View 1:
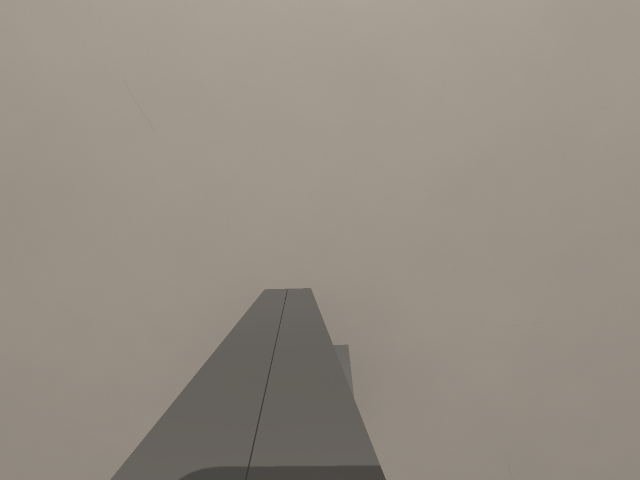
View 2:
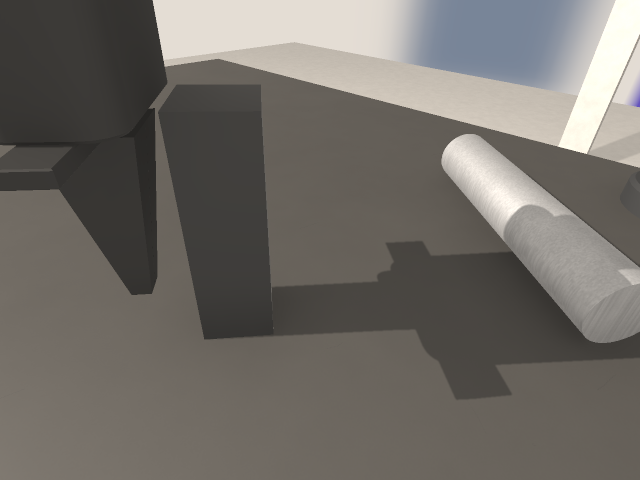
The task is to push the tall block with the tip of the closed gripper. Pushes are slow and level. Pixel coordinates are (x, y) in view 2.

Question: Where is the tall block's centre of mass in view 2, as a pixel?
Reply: (230, 223)
